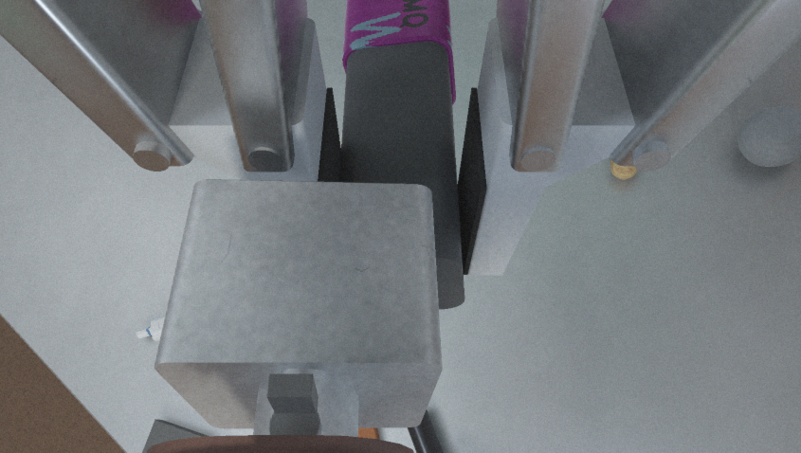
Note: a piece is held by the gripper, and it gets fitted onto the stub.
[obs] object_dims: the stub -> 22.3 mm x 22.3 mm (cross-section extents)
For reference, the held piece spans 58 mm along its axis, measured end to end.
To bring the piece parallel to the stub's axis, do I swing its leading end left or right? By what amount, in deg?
right, 1 deg

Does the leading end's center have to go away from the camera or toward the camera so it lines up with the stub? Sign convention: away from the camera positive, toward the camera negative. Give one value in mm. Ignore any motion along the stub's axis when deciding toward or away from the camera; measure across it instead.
+23.3

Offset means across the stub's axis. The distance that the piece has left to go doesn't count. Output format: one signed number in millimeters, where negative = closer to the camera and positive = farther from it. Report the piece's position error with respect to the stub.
-23.3

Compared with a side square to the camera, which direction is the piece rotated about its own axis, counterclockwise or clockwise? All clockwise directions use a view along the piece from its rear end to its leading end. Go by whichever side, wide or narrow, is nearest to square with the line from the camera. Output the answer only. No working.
counterclockwise

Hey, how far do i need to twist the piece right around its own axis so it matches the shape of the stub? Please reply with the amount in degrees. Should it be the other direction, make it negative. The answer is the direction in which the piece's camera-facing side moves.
-12

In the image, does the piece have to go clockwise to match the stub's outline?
No.

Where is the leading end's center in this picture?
(320, 241)

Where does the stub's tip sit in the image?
(402, 288)

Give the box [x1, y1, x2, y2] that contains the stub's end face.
[327, 255, 465, 314]

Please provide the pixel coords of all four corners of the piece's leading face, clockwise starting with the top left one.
(189, 177), (433, 182), (413, 287), (235, 285)

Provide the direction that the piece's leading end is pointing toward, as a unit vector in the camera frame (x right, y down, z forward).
[-0.02, -0.85, 0.53]

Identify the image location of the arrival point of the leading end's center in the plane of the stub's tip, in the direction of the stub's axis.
(322, 219)

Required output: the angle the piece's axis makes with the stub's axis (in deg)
2 deg
